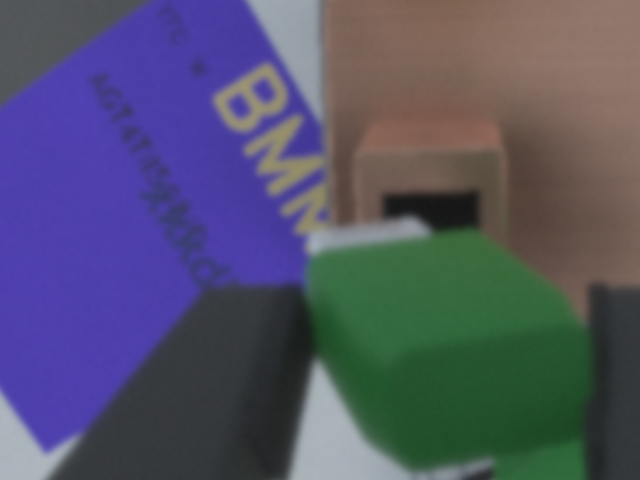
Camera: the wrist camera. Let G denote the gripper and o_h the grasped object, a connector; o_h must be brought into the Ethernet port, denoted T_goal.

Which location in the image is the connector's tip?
x=363, y=254

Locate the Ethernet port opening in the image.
x=431, y=219

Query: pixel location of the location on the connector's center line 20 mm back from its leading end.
x=415, y=311

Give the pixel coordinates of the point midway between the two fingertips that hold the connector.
x=447, y=308

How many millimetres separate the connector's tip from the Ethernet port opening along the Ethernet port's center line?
Hard to tell when looking along the axis: roughly 10 to 24 mm. A side view would settle it.

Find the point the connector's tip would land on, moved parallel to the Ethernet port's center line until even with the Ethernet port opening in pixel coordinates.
x=371, y=225

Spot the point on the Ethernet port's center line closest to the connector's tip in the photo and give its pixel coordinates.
x=429, y=247

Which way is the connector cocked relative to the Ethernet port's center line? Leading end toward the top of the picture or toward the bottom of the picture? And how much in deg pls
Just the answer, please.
1 degree up

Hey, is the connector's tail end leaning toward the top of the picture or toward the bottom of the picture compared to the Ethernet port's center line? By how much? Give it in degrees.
1 degree down

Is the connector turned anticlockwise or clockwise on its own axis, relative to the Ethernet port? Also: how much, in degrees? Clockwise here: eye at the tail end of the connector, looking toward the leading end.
1 degree anticlockwise

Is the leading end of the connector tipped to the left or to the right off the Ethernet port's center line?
left

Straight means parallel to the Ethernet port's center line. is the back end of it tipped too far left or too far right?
right
